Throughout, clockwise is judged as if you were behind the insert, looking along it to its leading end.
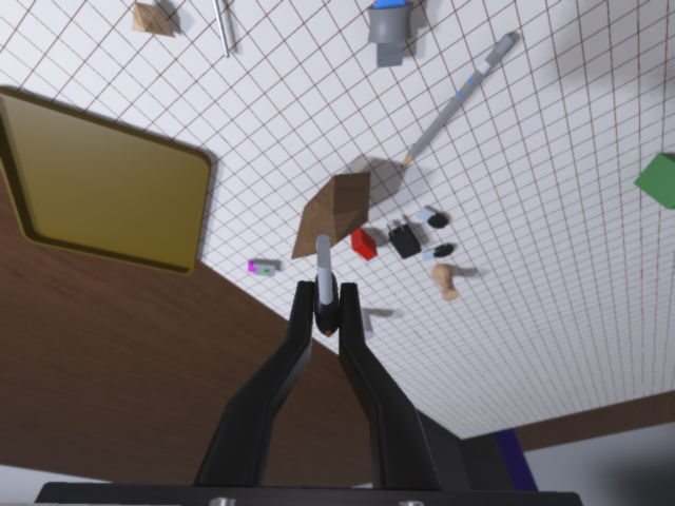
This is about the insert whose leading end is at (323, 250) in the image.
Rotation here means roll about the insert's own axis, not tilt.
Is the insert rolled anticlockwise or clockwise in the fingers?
Clockwise
